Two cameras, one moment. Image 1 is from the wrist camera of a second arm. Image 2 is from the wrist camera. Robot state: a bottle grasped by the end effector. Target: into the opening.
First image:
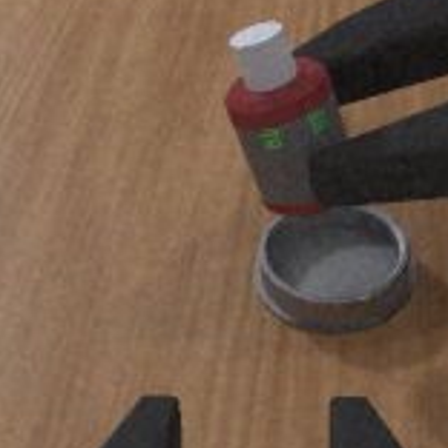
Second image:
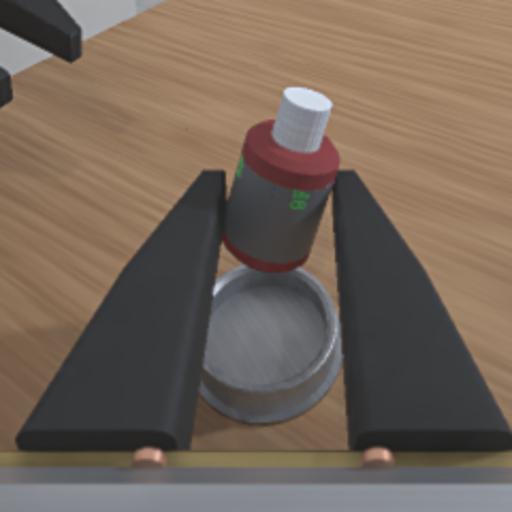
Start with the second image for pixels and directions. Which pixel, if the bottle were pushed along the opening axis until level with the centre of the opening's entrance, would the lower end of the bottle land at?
(265, 300)
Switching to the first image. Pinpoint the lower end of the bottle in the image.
(313, 191)
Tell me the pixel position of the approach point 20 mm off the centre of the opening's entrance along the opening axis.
(333, 191)
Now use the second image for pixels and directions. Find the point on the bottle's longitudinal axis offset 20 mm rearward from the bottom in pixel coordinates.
(282, 182)
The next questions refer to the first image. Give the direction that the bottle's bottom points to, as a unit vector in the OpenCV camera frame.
[0.31, 0.83, 0.46]
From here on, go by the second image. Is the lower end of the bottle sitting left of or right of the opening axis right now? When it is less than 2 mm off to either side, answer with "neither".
neither
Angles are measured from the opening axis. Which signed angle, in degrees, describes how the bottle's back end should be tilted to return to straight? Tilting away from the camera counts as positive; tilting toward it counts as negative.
-9°
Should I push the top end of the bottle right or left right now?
Left
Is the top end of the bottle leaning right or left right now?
Right
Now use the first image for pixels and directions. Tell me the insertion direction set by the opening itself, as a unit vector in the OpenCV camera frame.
[0.04, 0.78, 0.62]
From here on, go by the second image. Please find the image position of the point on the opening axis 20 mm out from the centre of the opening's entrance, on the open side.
(262, 268)
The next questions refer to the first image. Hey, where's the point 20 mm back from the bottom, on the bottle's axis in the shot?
(289, 125)
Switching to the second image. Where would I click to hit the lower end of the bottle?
(263, 244)
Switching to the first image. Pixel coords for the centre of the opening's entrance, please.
(334, 246)
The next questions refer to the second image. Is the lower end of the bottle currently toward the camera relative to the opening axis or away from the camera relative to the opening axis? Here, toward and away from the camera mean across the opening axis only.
away
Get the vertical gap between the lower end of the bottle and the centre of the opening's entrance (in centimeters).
2.23
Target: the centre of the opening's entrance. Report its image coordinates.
(264, 318)
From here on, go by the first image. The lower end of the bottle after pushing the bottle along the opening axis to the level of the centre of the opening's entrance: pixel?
(315, 254)
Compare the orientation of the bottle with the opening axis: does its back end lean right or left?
left
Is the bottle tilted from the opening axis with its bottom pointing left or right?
right
